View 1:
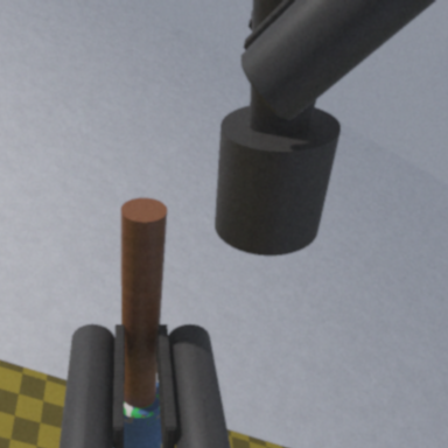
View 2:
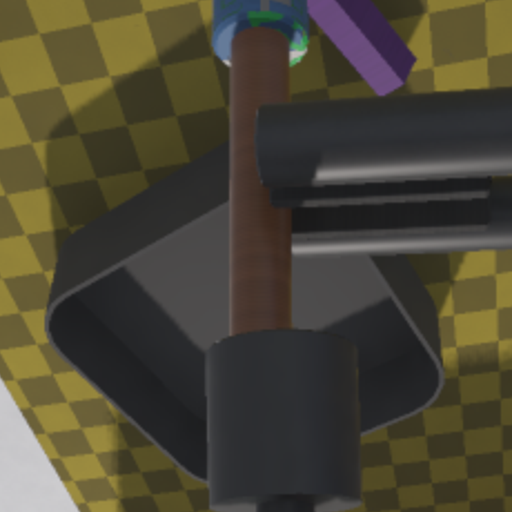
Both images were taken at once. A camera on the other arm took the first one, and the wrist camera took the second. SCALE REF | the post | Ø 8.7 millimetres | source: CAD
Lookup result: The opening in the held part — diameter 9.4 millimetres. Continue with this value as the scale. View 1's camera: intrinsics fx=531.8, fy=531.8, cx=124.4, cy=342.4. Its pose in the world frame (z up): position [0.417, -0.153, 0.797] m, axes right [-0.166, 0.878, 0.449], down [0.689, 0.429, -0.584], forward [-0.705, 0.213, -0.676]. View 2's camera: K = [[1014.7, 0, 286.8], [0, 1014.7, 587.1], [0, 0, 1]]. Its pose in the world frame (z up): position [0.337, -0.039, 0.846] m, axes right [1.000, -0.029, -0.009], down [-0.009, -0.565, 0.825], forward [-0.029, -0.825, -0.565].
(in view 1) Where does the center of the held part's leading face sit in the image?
(265, 227)
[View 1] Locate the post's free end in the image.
(144, 209)
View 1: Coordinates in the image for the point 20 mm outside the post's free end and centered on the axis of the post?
(147, 97)
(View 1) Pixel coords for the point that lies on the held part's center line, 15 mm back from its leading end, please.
(276, 144)
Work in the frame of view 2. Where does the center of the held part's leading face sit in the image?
(281, 352)
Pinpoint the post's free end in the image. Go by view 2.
(261, 404)
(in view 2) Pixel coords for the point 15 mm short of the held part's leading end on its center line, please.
(284, 480)
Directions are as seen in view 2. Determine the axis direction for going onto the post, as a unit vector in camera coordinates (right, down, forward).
[-0.01, -0.99, 0.13]
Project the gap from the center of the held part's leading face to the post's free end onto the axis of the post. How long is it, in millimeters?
0.7 mm
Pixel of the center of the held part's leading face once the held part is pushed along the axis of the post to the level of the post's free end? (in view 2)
(281, 346)
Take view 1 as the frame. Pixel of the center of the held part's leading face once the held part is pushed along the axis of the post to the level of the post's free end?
(264, 230)
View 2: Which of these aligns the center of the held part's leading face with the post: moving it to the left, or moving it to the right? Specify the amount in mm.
Left, 2.6 mm
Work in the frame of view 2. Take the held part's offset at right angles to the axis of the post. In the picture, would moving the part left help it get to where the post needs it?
Yes
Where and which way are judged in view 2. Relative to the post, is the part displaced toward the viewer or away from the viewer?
Toward the viewer
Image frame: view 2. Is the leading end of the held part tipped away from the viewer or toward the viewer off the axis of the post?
Toward
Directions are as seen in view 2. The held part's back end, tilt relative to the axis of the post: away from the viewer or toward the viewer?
Away
